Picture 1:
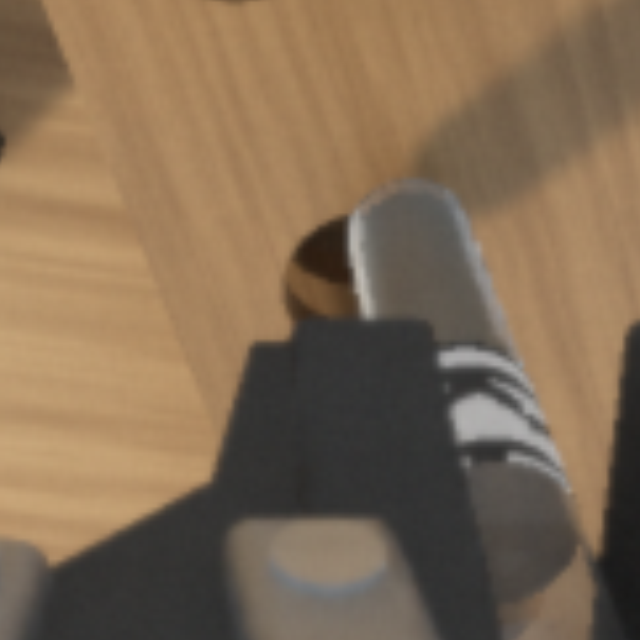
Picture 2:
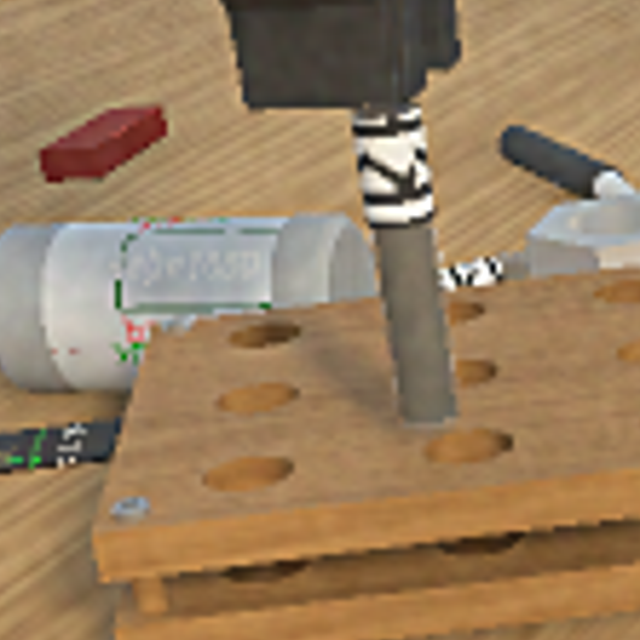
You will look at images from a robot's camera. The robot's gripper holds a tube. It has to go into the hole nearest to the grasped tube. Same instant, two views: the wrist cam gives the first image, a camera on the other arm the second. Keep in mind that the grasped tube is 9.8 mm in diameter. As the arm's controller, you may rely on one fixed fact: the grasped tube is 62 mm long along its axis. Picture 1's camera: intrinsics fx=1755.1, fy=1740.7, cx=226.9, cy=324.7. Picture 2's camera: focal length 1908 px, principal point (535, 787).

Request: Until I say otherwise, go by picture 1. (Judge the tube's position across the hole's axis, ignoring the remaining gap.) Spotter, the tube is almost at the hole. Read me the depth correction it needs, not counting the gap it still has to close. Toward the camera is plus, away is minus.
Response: -6 mm

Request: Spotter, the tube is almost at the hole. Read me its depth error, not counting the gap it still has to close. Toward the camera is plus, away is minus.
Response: +6 mm

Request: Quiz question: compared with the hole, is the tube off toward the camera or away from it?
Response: Toward it

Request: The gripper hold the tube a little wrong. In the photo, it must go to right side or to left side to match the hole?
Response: Left side

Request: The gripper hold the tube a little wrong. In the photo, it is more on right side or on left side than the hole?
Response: Right side
